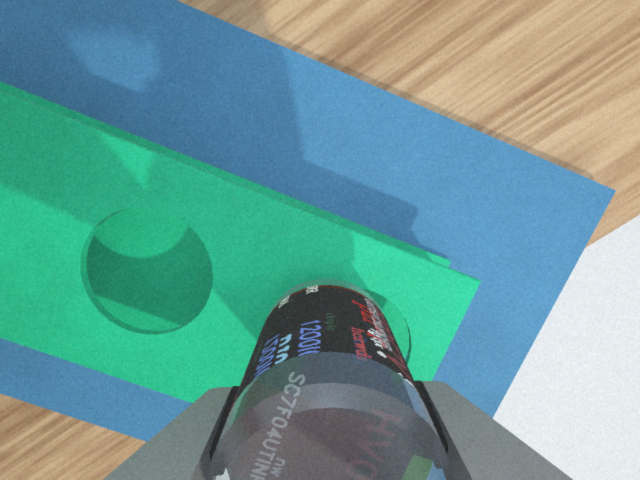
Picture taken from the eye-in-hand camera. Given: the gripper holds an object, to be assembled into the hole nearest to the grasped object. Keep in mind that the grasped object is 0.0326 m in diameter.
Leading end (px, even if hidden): x=326, y=335
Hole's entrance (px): x=348, y=347
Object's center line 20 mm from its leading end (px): x=327, y=377
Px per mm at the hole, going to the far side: 3.4
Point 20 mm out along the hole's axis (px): x=355, y=390
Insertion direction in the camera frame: [-0.01, -0.19, 0.98]
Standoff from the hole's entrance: 2.4 mm
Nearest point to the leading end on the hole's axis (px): x=349, y=351
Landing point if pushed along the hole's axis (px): x=325, y=332
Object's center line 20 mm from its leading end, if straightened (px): x=327, y=377
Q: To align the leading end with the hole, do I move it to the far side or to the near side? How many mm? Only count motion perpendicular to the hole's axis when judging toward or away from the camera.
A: 5.1 mm to the far side
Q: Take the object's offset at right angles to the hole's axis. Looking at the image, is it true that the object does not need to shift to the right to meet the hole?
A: No
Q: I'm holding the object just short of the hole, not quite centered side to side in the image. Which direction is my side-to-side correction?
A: Rightward.
